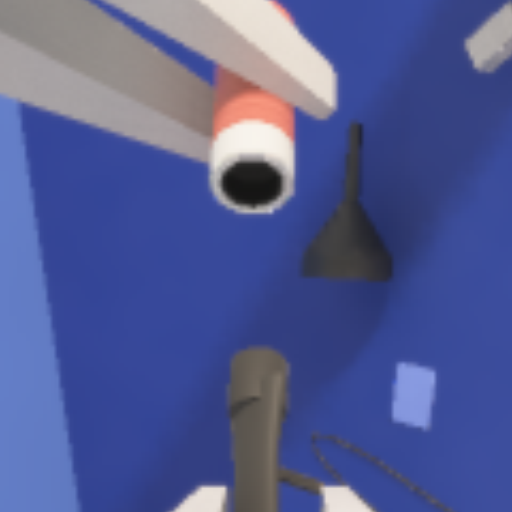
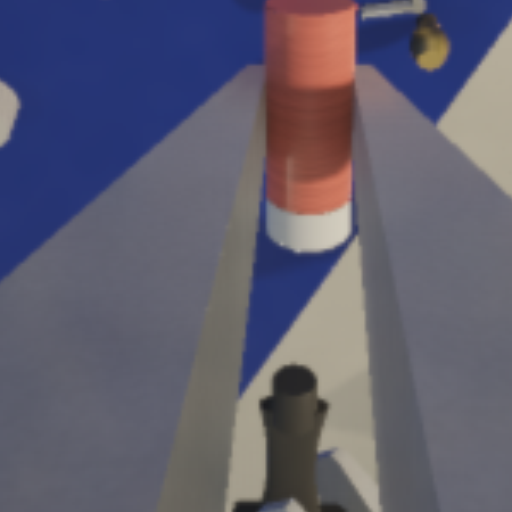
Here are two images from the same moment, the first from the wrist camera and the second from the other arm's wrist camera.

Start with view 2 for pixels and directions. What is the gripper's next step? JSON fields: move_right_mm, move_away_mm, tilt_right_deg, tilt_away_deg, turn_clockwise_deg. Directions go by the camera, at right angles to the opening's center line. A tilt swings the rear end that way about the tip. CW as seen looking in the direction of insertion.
{"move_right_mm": 2.0, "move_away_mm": -3.3, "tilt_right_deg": 2, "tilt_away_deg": -1, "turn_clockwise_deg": 0}
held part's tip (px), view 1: (259, 363)
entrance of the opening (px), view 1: (252, 184)
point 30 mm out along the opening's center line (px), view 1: (248, 339)
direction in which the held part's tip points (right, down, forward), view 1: [0.02, -0.87, 0.50]
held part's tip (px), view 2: (295, 379)
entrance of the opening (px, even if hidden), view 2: (308, 229)
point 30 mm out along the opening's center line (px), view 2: (306, 386)
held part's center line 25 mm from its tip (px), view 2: (290, 490)
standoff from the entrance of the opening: 31 mm
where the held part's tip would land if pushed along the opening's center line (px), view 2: (295, 218)
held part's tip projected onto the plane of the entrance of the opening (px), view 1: (262, 201)
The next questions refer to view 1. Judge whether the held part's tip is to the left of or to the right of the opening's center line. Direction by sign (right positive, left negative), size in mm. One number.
2
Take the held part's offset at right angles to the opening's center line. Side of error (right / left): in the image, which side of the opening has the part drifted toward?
Right
